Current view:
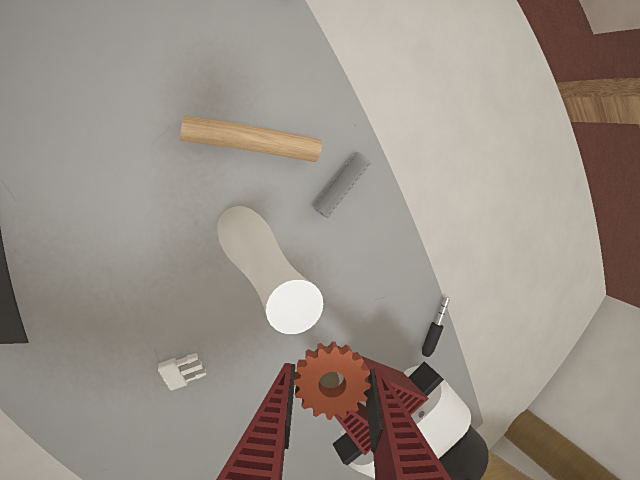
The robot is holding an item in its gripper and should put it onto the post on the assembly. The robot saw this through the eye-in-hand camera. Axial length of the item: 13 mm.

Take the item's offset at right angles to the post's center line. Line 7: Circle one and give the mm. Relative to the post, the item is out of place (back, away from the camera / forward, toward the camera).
Forward, toward the camera, 3.2 mm

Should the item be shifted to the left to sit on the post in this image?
Yes

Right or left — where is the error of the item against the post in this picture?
Right
